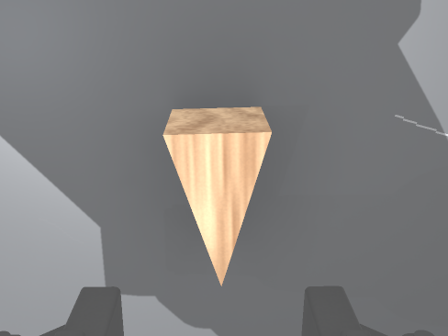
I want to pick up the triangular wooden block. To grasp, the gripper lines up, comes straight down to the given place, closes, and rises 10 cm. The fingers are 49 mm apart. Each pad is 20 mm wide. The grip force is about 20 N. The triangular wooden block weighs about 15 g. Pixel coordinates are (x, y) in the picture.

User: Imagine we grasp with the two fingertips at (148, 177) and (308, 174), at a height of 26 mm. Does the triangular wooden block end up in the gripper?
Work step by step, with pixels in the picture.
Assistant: Way in: clear.
The fingers overlap it by 8 mm from their tips.
Width at the pads: 26 mm
Once gripped, the pads press on it about 15° from head-on.
Weight: about 15 g
Center of mass: (218, 169), 1 mm horizontally from the middle of where it's gripped
The pads can hold that.
Answer: Yes.
